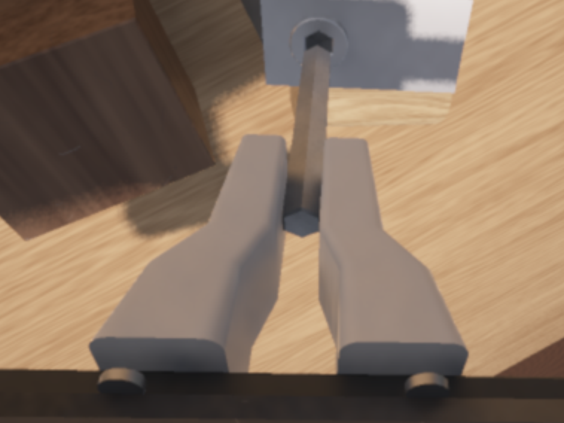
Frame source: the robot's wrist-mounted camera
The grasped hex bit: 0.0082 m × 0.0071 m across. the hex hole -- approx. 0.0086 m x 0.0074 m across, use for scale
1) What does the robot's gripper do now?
It's lined up and straight, so slide it straight in.
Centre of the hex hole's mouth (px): (318, 45)
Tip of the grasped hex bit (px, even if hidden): (317, 58)
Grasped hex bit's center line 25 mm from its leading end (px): (312, 111)
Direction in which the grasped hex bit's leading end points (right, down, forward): [-0.02, -0.65, 0.76]
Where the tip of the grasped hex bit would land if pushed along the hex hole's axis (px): (318, 45)
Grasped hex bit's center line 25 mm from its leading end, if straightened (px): (312, 111)
